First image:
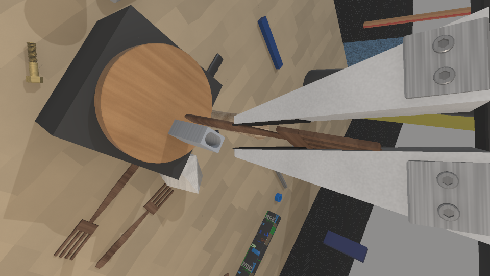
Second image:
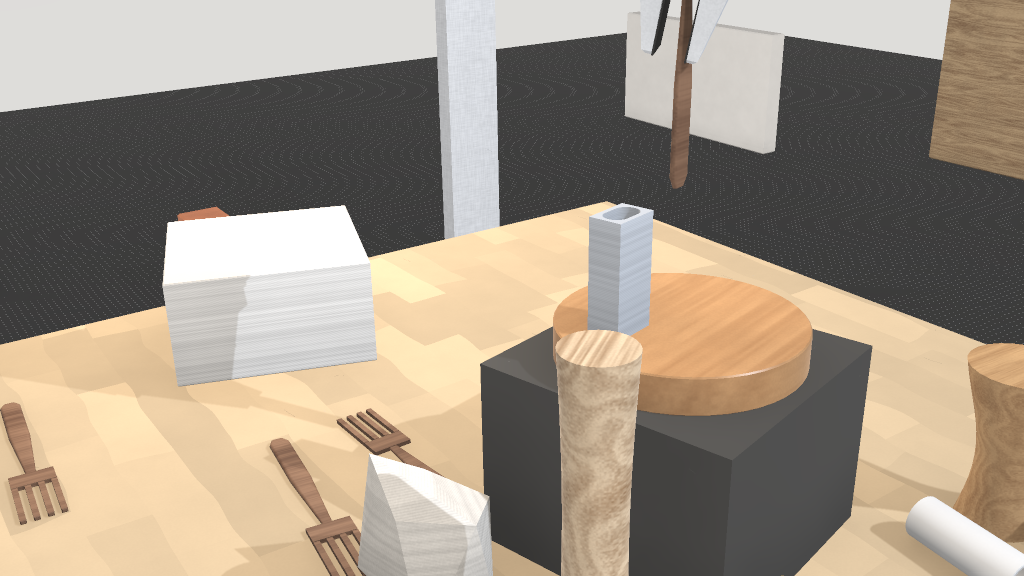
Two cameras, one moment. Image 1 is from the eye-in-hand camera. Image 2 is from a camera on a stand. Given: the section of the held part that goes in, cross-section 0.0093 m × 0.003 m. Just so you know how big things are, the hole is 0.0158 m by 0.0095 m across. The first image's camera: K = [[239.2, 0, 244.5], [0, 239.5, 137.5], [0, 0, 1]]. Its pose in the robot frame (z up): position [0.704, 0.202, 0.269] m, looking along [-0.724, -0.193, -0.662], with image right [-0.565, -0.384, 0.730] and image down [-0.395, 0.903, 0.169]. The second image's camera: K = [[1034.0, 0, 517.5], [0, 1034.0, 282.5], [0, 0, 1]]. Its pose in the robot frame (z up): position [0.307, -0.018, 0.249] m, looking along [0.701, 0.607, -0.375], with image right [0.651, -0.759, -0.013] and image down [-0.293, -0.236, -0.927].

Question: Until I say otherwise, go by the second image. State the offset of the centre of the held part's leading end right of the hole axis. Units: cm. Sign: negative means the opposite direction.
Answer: 1.95
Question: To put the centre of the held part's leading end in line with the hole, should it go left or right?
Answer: Left
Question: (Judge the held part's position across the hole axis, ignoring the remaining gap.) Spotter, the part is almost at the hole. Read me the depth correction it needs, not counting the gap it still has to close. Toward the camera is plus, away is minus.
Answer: +23.2 mm
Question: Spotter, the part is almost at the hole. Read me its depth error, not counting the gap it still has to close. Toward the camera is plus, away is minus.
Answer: -23.2 mm
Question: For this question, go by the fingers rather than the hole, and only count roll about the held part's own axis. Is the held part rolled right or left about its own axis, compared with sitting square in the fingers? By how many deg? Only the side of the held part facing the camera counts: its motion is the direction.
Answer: Left, 24.0°
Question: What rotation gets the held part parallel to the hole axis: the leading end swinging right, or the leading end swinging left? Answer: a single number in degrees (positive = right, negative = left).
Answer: 0.1
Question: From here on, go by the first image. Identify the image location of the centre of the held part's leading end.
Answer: (187, 117)
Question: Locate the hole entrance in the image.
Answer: (213, 140)
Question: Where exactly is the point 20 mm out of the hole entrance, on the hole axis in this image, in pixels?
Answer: (232, 145)
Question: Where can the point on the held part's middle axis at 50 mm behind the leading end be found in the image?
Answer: (244, 128)
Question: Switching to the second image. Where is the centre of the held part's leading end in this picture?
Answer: (677, 186)
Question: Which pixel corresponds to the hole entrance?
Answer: (621, 213)
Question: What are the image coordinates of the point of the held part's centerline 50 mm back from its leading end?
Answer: (684, 47)
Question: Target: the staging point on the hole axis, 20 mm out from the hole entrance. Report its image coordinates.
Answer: (623, 157)
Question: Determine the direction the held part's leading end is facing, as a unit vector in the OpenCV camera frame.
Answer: [0.01, 0.93, 0.37]
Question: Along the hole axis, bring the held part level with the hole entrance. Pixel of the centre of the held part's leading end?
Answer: (677, 195)
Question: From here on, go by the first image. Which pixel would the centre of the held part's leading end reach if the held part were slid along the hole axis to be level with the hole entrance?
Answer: (185, 117)
